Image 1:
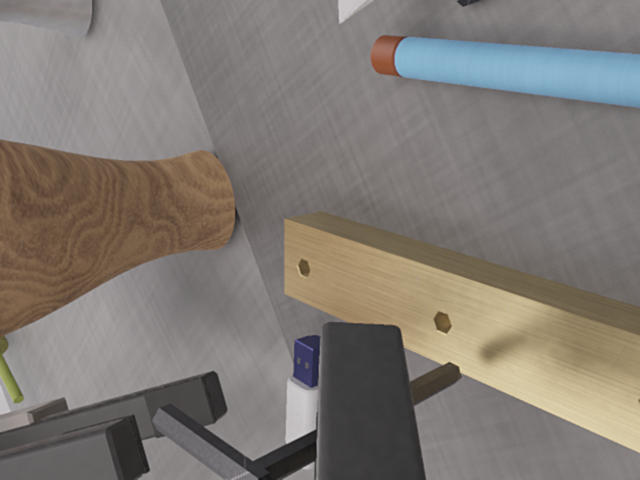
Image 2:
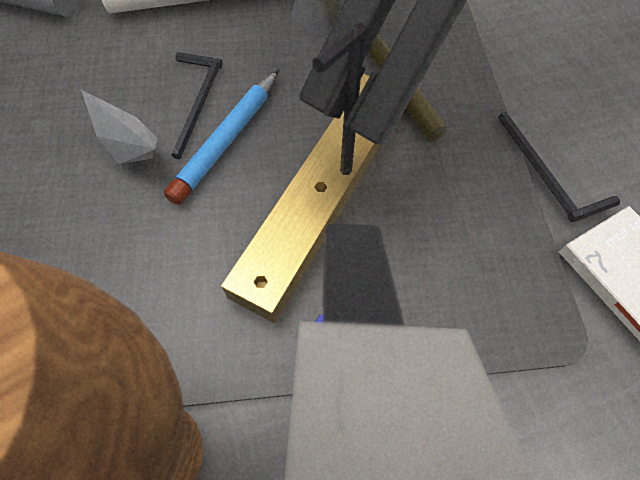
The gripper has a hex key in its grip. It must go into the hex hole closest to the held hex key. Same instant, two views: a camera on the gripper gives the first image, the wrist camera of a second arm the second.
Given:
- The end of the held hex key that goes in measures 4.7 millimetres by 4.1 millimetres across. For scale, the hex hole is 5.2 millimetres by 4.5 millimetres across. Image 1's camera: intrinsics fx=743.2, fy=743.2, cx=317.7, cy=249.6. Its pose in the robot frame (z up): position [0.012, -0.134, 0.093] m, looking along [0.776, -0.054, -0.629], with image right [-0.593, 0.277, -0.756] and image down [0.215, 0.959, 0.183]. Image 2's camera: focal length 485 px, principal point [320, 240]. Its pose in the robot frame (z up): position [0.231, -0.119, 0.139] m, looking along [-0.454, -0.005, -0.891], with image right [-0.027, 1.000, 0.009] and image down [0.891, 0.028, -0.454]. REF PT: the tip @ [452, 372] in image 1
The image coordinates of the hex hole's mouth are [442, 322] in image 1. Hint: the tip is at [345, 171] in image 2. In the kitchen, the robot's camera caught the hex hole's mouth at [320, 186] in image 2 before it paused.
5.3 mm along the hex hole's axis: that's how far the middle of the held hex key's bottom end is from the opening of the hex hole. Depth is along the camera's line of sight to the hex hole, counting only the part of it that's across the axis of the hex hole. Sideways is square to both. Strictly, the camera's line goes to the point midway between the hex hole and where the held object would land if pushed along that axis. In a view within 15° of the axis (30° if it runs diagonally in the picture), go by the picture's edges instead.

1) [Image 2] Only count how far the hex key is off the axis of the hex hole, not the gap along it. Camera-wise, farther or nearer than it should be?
Farther
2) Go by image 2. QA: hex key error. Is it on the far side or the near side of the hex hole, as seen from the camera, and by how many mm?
Far side, 4.3 mm
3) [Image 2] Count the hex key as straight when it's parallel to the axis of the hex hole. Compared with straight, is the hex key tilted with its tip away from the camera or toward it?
It's tilted with its tip toward the camera.
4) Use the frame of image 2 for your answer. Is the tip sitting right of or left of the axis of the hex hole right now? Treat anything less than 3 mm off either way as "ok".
right
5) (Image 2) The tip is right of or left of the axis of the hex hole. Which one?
right
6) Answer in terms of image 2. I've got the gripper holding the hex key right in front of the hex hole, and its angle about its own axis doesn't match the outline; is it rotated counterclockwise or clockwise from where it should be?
It's rotated 7° clockwise from where it should be.
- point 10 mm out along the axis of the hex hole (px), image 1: [410, 334]
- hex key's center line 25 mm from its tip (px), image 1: [382, 409]
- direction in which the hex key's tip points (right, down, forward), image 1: [0.64, -0.15, 0.75]
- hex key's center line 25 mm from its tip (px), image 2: [350, 121]
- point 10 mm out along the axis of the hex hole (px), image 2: [321, 172]
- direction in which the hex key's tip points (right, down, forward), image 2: [-0.01, 0.60, 0.80]
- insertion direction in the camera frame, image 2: [-0.01, 0.45, 0.89]
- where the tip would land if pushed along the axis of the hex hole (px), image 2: [345, 179]
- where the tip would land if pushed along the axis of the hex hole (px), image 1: [469, 365]
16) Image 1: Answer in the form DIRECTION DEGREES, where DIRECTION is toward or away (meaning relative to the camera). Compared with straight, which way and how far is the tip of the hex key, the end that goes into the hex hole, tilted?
away 10
